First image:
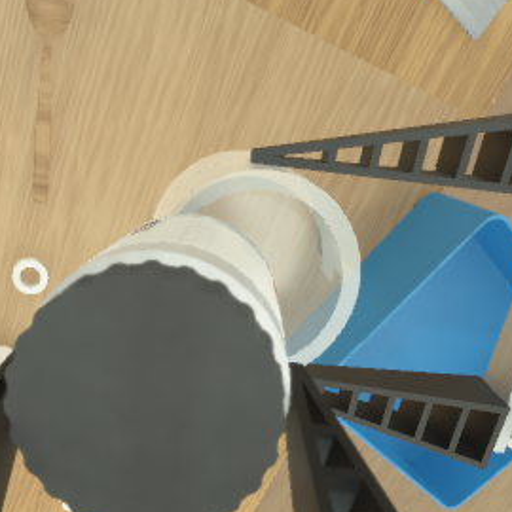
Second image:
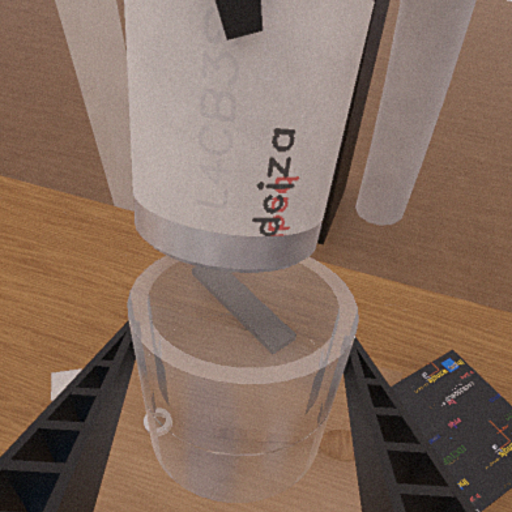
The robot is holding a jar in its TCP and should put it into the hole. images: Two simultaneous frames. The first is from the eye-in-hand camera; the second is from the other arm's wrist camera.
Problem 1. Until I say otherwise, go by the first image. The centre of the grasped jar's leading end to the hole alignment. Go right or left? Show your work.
Leading end at (185, 308), hole at (252, 284)
Gap along the axis ≈ 9.6 mm
Pushed straight in, it lands at (185, 299)
Its miss has a component of 68.7 px left
Scale that way ≈ 3.06 px/mm
Offset = 68.7 / 3.06 = 22.5 mm
So: Right
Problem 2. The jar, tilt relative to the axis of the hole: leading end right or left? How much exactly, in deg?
Right, 6°
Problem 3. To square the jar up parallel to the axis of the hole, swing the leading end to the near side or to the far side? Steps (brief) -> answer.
Leading end at (185, 308)
50 mm back along its center line: (165, 356)
If it were straight, that would be at (190, 371)
The difference has a component of 19.3 px to the near side
At about 3.76 px/mm, that's 19.3 / 3.76 = 5.1 mm
Its tail end leans asin(5.1 / 50) = 6° that way, so its leading end points to the far side
So: Near side
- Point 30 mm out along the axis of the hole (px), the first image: (264, 314)
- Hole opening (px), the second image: (244, 299)
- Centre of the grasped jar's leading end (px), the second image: (227, 234)
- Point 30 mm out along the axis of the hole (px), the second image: (251, 203)
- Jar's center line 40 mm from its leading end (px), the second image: (241, 85)
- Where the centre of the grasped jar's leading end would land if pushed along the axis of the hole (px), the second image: (226, 260)
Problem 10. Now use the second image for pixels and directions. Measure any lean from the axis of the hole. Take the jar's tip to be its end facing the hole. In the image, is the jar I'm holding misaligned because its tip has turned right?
No
